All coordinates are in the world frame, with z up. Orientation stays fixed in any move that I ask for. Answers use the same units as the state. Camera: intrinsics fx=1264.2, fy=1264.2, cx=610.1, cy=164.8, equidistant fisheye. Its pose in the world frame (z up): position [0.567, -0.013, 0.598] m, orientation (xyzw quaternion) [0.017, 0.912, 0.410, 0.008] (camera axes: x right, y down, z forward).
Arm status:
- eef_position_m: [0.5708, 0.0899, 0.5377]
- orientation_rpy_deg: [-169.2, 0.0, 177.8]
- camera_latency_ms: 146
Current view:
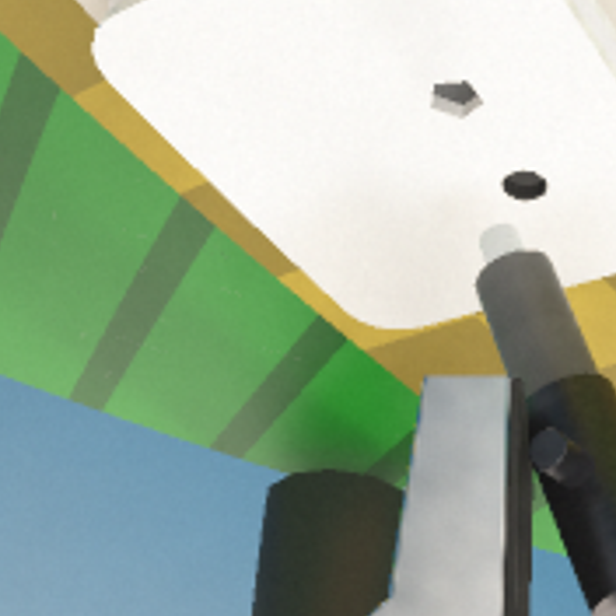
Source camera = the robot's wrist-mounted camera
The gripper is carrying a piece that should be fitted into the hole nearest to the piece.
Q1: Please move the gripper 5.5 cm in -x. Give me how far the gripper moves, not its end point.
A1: [-0.0550, 0.0000, 0.0000]
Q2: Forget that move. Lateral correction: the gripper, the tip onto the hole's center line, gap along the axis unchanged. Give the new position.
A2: [0.5685, 0.0920, 0.5377]
